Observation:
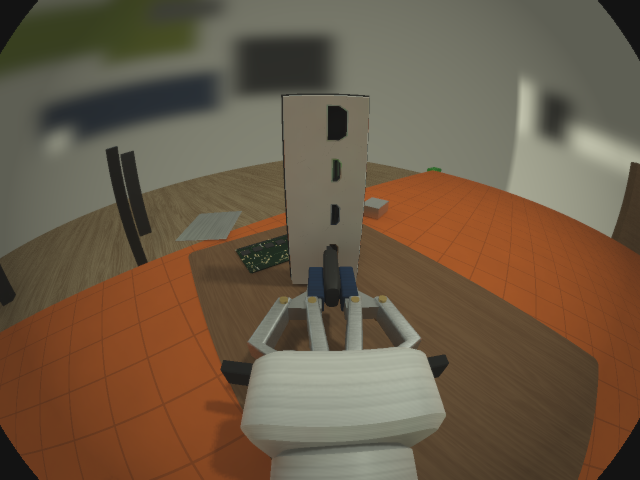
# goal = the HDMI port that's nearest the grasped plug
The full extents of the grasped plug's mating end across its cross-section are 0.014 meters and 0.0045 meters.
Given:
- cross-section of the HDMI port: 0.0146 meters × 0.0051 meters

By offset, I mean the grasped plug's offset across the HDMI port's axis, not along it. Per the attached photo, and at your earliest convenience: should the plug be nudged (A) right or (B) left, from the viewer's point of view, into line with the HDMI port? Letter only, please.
A

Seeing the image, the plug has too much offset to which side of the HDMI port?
The left

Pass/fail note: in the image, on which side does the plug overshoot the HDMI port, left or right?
Left

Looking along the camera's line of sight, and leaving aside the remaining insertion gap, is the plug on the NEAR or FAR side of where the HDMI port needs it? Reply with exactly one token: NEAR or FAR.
NEAR
